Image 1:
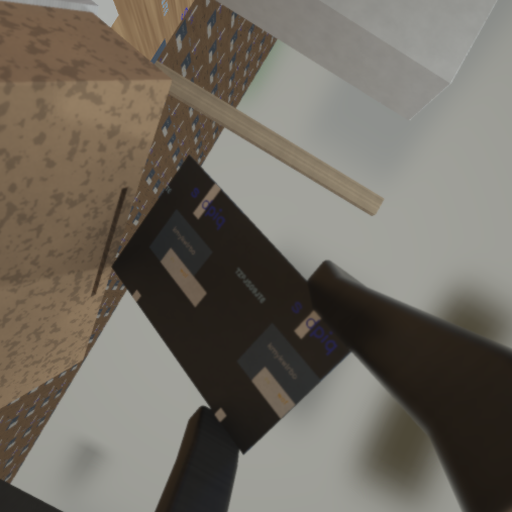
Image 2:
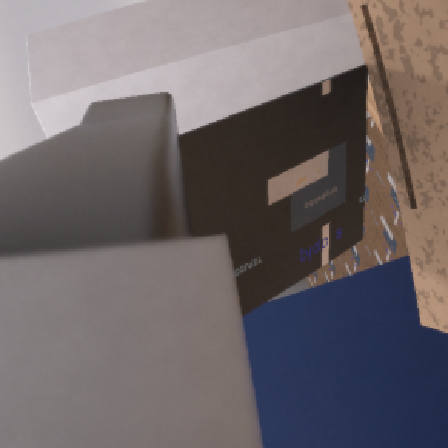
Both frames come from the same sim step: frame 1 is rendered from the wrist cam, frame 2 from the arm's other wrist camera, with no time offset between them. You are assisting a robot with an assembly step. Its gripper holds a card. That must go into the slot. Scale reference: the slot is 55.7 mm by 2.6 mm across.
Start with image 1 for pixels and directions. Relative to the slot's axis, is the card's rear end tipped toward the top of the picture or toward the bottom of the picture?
down
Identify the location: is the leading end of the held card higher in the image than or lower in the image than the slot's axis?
higher
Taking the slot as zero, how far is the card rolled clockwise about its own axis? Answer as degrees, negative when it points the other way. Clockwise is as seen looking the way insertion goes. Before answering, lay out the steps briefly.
Across its leading end, its midline runs from x=113, y=263 to x=187, y=157
Matched to the slot, that would run from x=132, y=262 to x=167, y=154
So it's rolled about 20° clockwise
Final answer: 20
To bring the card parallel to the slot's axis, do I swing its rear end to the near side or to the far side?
far side
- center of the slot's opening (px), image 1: x=107, y=247
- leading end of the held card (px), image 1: x=148, y=213
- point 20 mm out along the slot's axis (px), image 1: x=143, y=284
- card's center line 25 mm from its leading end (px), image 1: x=185, y=260
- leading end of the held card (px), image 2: x=365, y=157
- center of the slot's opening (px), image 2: x=391, y=108
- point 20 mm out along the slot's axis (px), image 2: x=334, y=129
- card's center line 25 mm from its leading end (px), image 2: x=307, y=188
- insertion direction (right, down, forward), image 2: [0.90, -0.28, 0.32]
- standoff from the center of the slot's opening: 1.2 mm
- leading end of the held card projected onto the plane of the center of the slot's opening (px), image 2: x=368, y=155
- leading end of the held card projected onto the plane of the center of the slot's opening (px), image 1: x=146, y=211
